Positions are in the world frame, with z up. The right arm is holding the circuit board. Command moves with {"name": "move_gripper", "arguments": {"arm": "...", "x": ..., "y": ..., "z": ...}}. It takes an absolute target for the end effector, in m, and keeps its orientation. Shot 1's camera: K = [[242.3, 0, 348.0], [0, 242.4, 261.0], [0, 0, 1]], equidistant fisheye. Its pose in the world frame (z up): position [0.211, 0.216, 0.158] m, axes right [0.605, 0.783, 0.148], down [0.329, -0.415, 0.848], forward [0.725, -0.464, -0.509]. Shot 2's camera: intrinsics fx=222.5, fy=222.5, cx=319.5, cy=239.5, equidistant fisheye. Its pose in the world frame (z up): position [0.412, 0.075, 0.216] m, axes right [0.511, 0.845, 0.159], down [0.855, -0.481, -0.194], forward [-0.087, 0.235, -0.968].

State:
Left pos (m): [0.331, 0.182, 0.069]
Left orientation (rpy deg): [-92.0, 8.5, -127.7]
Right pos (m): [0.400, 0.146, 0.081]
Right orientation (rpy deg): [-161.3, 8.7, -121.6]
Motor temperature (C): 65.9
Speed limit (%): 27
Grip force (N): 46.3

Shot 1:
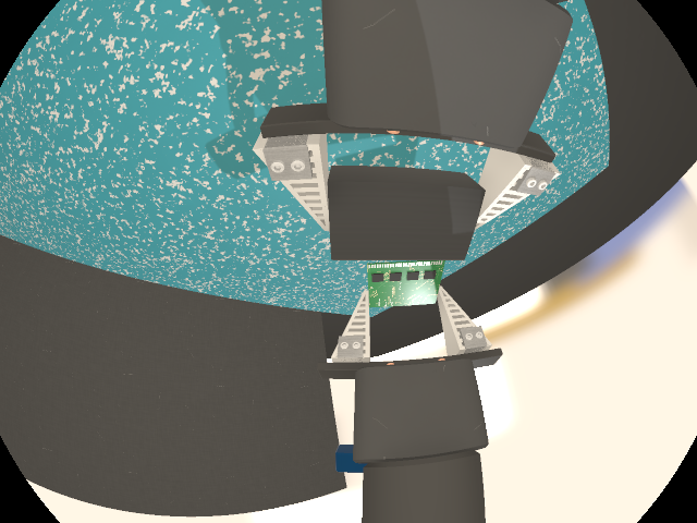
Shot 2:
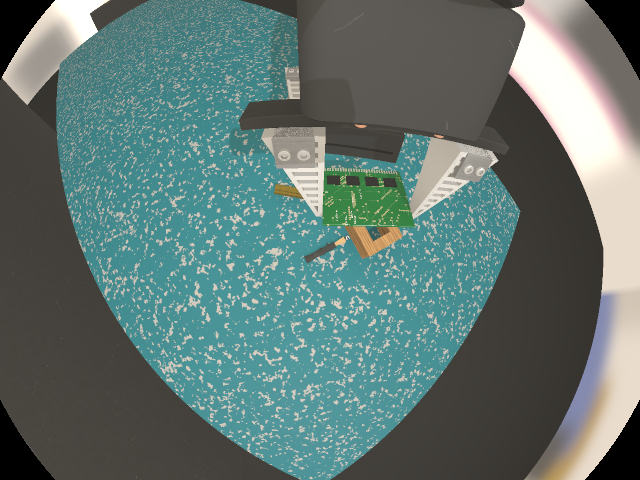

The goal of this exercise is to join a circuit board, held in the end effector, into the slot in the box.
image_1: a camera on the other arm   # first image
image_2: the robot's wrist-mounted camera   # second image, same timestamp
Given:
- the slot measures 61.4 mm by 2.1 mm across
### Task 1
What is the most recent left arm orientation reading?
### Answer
[-92.0, 8.5, -127.7]
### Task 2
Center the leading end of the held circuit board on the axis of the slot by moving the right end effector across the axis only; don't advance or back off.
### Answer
{"name": "move_gripper", "arguments": {"arm": "right", "x": 0.395, "y": 0.143, "z": 0.086}}
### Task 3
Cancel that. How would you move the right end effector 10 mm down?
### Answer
{"name": "move_gripper", "arguments": {"arm": "right", "x": 0.400, "y": 0.146, "z": 0.071}}
